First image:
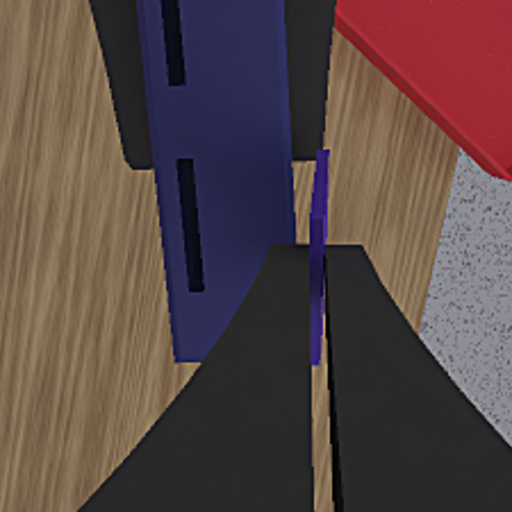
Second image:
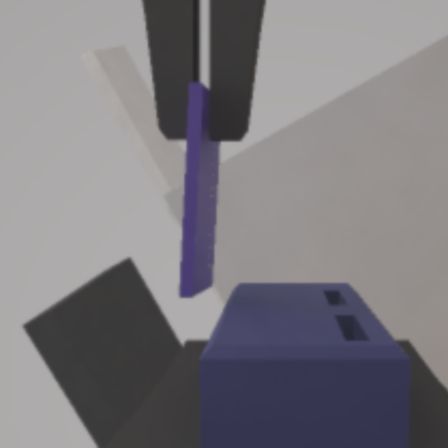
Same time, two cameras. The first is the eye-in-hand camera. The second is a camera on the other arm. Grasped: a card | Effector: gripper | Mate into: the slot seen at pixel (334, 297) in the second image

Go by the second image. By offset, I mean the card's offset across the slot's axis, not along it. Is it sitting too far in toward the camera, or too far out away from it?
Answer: Too far in toward the camera
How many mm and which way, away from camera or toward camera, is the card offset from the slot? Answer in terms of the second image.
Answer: 1.0 mm toward the camera.
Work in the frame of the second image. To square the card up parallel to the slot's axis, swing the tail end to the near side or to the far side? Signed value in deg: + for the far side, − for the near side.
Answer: -1
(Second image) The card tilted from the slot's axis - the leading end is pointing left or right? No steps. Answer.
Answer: left
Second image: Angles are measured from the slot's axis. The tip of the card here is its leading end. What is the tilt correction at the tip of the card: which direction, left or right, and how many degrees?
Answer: Right, 4°
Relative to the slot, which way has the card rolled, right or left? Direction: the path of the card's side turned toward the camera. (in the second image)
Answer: left
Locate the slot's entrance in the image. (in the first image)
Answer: (190,227)
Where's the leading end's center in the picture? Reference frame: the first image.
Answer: (321,215)
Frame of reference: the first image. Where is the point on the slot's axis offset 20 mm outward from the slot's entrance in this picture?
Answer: (180,271)
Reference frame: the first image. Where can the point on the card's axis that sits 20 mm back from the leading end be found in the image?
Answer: (317,261)
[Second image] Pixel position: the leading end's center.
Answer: (196,291)
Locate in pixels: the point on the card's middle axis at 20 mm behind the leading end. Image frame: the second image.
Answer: (203,168)
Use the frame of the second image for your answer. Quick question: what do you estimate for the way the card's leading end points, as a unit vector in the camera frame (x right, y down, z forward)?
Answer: [-0.06, 0.98, 0.16]
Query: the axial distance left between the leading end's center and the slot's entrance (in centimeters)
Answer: 0.10 cm
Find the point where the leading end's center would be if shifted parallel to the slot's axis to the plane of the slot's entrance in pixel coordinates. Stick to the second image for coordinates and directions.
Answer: (197,297)
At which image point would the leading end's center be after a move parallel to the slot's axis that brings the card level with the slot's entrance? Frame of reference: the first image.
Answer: (321,213)
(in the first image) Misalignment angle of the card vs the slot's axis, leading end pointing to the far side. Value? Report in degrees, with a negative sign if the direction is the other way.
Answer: -1
